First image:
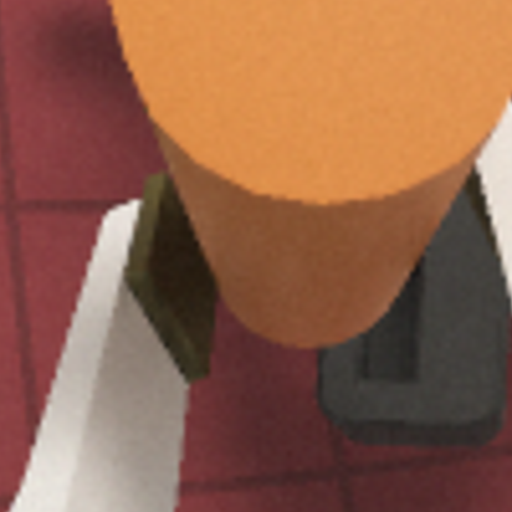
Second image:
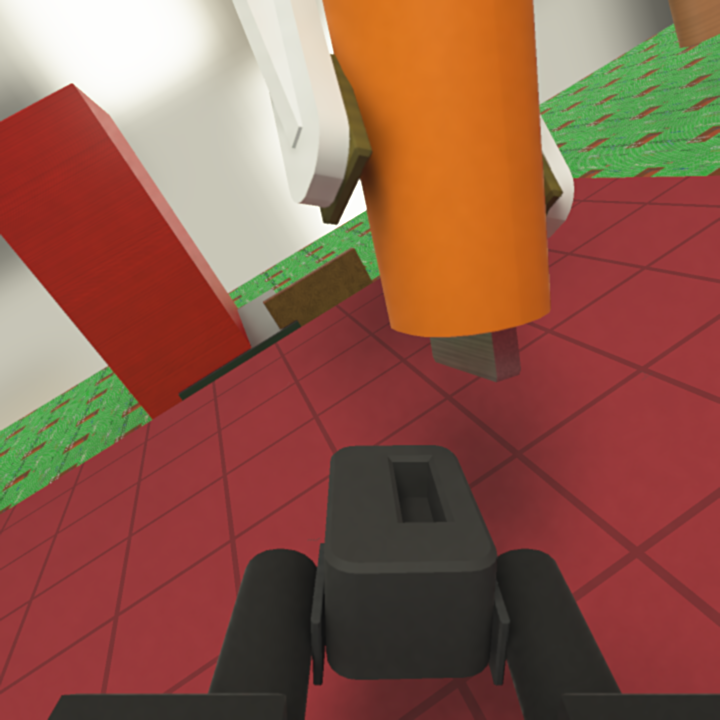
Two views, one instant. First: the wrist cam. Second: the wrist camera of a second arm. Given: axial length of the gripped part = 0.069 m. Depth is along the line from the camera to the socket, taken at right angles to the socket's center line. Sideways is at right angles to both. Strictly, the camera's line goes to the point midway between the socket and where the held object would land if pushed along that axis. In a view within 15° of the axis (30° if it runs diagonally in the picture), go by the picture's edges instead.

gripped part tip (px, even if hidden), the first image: (302, 251)
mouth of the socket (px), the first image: (390, 301)
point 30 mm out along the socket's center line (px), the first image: (357, 227)
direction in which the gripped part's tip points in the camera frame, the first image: [0.02, 0.44, 0.90]
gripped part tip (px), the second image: (473, 367)
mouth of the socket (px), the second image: (417, 484)
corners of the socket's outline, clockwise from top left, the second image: (392, 457), (428, 457), (447, 518), (403, 519)
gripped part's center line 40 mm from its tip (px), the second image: (430, 52)
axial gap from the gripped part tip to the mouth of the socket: 0.0182 m
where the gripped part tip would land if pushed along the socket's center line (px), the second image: (467, 486)
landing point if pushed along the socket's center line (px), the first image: (328, 294)
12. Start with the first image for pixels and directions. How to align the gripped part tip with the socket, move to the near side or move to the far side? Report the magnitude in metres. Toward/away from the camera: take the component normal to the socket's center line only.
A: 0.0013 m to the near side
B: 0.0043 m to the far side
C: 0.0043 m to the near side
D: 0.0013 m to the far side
C
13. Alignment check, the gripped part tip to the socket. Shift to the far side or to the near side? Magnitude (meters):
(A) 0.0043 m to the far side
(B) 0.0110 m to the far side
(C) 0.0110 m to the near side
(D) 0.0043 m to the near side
D
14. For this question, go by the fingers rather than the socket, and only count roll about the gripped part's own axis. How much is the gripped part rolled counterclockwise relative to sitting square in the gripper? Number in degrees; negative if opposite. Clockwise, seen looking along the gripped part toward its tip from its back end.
-2
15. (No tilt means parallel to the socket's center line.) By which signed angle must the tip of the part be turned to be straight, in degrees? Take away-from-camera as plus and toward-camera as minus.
-7°
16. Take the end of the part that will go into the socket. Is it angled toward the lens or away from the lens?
Away from the lens
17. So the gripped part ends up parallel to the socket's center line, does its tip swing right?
yes
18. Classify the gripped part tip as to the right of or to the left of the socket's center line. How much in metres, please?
left, 0.0059 m
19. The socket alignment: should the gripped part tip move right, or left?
right
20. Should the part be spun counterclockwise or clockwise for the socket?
Clockwise
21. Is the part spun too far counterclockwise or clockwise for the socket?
Counterclockwise
